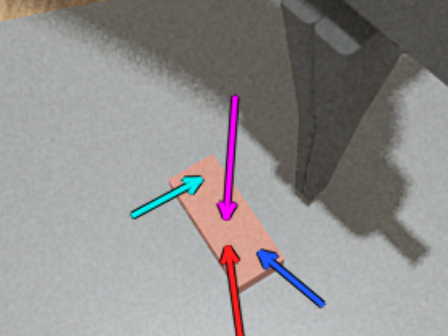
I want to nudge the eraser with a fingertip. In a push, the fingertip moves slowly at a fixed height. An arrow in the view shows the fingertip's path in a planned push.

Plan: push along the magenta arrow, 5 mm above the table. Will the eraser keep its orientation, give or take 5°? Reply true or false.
false
